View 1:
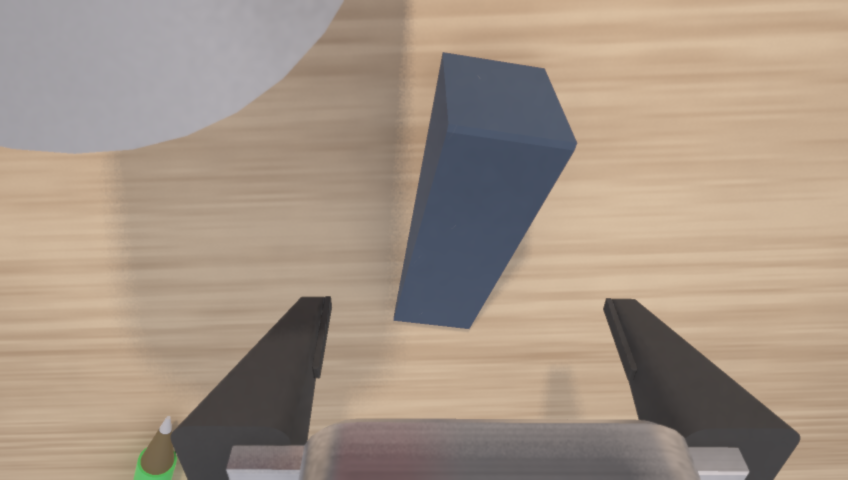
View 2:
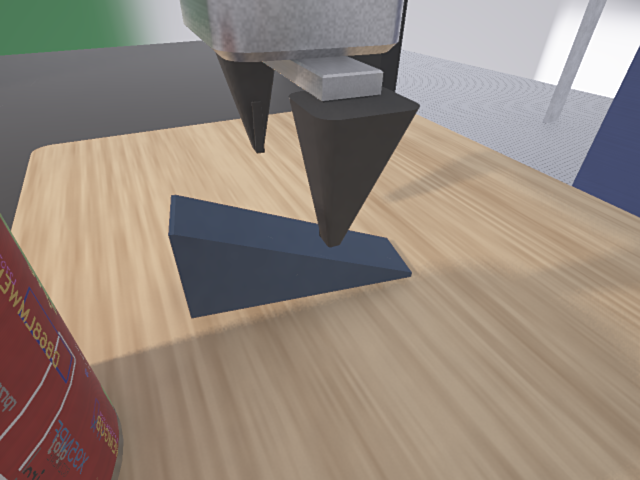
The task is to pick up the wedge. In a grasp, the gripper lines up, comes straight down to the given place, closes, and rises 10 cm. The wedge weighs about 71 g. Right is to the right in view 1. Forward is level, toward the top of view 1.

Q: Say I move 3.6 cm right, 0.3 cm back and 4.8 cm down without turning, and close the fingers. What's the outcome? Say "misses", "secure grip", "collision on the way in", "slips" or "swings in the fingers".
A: collision on the way in

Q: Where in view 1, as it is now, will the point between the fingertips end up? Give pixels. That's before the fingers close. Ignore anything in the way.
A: (566, 208)

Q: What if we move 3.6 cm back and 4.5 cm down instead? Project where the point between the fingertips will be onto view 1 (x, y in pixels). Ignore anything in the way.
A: (455, 288)

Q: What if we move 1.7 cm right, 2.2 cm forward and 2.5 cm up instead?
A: (562, 310)

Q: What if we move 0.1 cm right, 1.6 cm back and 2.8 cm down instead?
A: (465, 277)

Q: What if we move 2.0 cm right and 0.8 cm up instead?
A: (548, 323)

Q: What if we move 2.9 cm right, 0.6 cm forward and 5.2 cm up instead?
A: (639, 469)

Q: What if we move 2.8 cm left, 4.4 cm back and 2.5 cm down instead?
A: (377, 346)

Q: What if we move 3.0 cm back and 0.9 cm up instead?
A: (465, 401)
